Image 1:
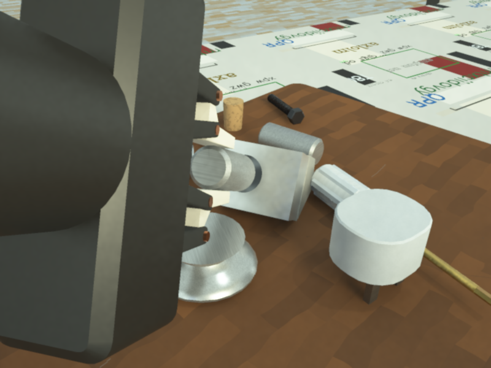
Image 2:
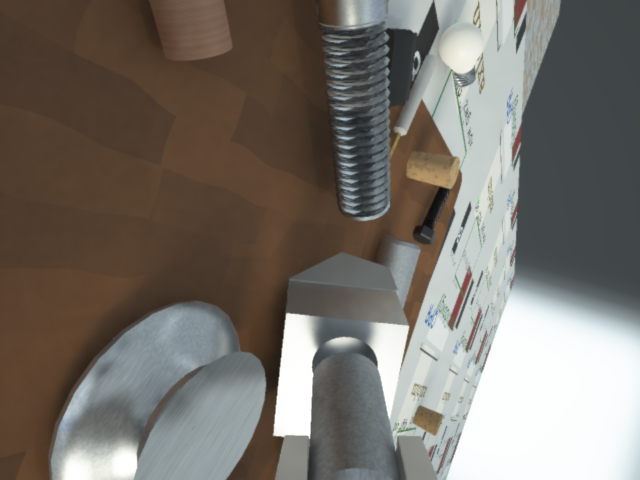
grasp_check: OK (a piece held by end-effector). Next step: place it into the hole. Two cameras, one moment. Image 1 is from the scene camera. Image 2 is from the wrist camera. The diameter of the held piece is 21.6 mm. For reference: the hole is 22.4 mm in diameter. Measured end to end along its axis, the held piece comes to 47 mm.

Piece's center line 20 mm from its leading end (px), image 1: [226, 170]

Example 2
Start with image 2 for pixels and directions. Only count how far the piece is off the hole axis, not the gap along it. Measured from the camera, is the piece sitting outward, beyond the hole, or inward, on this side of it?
Inward

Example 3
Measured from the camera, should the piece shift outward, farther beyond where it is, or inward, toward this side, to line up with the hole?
Outward
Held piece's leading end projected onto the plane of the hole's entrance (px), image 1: [241, 173]
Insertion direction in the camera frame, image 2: [-0.01, -0.33, 0.94]
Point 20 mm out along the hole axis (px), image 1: [233, 171]
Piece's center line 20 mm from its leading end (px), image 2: [349, 423]
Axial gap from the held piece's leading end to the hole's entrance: 7.7 mm
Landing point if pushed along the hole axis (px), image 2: [344, 363]
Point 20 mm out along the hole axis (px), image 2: [348, 408]
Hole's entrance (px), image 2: [344, 366]
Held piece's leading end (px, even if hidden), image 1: [237, 172]
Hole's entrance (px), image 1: [243, 173]
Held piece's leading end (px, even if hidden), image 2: [346, 378]
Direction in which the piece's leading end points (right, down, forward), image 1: [0.28, 0.03, 0.96]
